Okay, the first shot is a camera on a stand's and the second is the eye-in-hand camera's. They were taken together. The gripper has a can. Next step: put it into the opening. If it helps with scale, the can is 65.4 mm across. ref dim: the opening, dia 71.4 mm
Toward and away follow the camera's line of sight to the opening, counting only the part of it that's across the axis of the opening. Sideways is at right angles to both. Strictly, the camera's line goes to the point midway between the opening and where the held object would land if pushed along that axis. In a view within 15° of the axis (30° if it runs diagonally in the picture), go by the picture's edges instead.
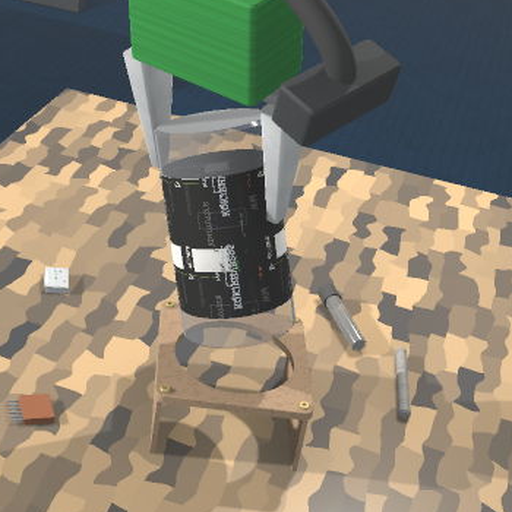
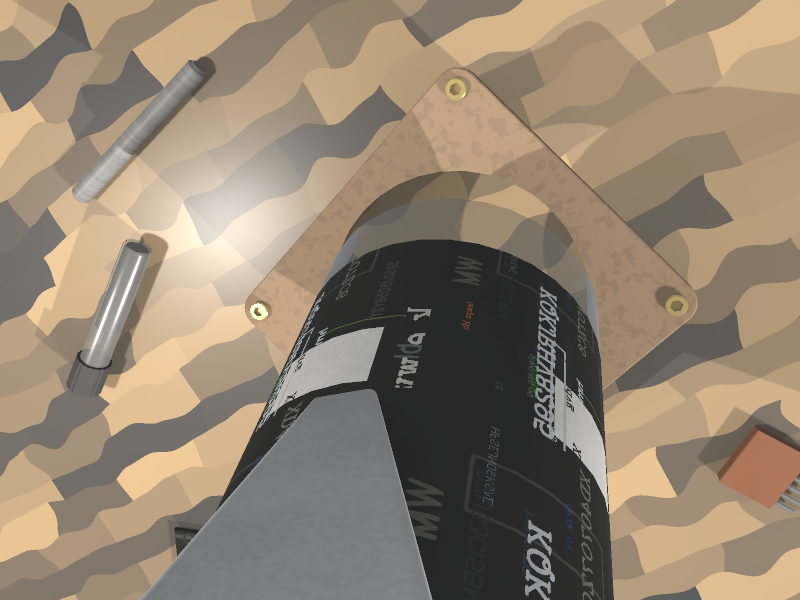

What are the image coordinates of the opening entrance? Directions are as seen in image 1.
(234, 355)
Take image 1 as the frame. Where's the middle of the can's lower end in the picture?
(239, 327)
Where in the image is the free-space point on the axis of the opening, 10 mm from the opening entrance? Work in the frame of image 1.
(236, 341)
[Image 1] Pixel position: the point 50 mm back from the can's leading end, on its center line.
(228, 246)
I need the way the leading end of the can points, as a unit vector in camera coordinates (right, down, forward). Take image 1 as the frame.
[0.15, 0.96, 0.23]
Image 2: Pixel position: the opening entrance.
(456, 301)
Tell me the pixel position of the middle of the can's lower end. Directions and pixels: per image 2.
(458, 314)
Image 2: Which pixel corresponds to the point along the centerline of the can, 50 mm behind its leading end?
(425, 476)
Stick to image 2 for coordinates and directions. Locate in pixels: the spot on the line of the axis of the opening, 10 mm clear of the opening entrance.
(450, 311)
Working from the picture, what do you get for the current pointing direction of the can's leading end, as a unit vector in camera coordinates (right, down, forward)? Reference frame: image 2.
[0.19, -0.59, 0.78]
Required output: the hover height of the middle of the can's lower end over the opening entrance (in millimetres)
24 mm
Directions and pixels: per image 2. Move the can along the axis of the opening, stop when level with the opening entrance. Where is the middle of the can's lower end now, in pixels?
(471, 288)
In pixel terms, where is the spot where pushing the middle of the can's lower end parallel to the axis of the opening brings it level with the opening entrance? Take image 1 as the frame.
(233, 361)
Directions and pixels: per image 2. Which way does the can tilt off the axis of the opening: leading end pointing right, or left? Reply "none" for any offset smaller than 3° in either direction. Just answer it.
left
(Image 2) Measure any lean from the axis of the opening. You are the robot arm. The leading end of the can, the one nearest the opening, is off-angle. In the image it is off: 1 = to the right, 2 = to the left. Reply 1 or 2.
2
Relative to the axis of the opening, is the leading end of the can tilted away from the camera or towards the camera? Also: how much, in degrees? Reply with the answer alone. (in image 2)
towards, 17.9°
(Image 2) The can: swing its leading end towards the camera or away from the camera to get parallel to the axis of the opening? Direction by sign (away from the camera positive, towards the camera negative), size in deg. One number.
17.9
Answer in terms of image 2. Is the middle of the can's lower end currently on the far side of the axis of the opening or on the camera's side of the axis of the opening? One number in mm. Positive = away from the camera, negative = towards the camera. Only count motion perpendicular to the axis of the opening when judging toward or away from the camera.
-5
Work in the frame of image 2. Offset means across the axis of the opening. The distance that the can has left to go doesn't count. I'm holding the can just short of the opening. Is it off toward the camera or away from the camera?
It's off toward the camera.
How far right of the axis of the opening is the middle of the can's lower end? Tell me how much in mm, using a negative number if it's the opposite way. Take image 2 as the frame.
2
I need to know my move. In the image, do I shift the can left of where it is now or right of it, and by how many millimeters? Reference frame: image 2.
Left of it, 2 mm
